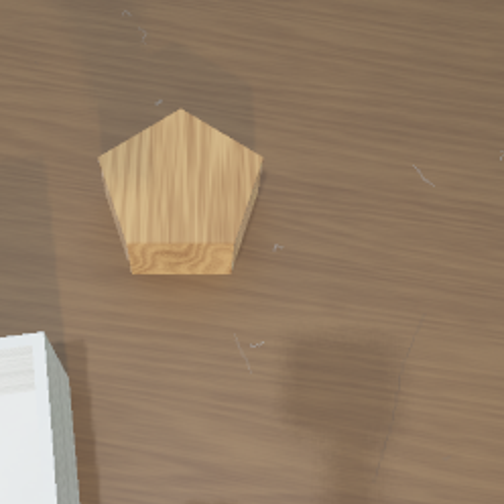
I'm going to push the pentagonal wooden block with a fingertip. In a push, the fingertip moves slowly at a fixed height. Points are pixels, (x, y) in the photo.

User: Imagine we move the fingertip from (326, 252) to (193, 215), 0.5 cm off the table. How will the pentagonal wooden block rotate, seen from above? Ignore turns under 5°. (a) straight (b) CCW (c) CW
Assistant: a
